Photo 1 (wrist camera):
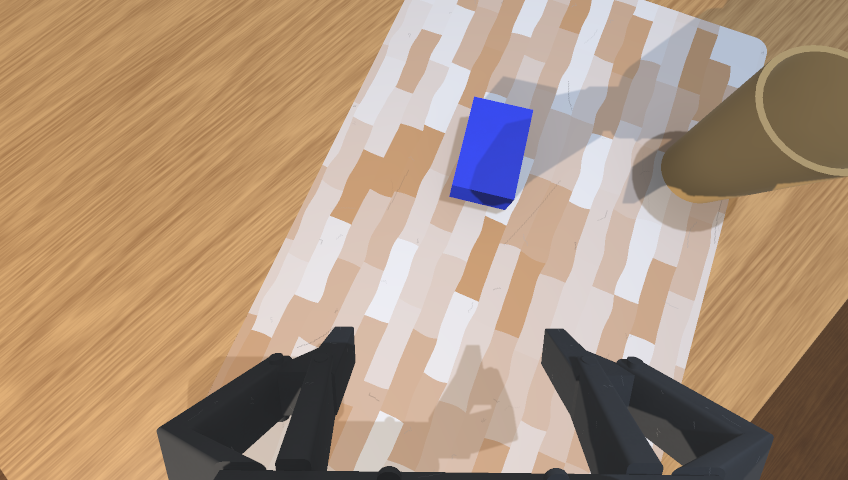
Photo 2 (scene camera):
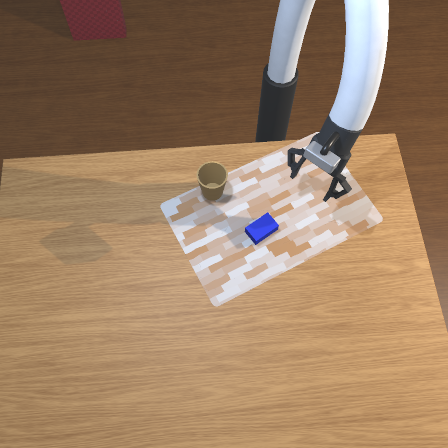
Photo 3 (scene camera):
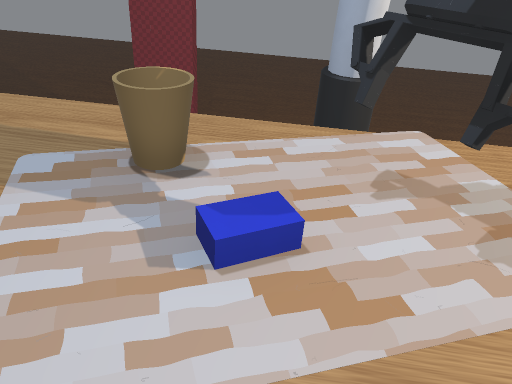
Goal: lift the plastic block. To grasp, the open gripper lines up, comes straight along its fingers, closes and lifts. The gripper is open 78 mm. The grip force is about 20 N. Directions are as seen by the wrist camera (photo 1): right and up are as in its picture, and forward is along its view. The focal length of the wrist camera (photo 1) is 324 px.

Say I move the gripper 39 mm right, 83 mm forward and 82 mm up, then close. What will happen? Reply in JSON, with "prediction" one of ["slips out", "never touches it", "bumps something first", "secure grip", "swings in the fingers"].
{"prediction": "secure grip"}

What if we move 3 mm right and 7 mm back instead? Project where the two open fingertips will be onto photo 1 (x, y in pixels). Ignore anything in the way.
(357, 350) and (556, 352)

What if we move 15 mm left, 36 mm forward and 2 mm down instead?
(341, 326) and (489, 327)

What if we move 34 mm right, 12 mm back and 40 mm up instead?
(437, 250) and (644, 251)
